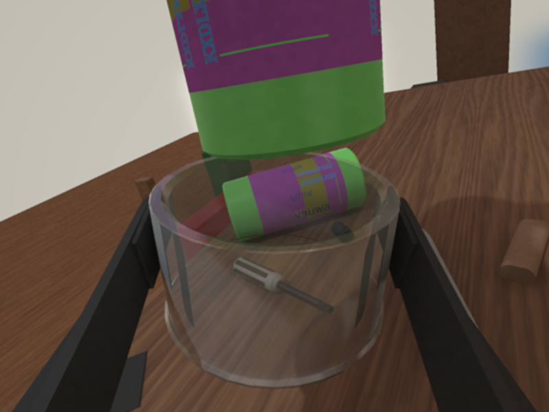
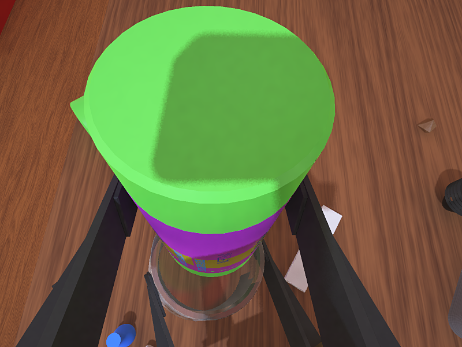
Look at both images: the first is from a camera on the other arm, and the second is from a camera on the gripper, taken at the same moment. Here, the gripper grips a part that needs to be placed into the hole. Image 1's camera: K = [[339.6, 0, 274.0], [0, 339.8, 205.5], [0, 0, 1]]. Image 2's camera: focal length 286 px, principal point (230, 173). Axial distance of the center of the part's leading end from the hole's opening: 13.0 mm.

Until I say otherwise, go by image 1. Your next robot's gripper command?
Tilt the part's rear end 9° right and 5° closer to the camera, pivoting on its leading end. Move the part 6 mm left and 16 mm closer to the camera. Then slide it straight in.
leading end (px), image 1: (292, 136)
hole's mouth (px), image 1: (274, 184)
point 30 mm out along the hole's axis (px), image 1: (274, 94)
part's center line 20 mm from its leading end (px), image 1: (283, 79)
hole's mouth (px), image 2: (210, 255)
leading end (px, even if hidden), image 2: (212, 227)
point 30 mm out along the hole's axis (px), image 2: (218, 247)
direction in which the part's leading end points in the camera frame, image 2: [-0.06, 0.44, 0.90]
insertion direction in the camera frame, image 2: [-0.24, 0.42, 0.87]
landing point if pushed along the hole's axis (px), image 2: (209, 232)
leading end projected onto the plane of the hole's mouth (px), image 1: (291, 169)
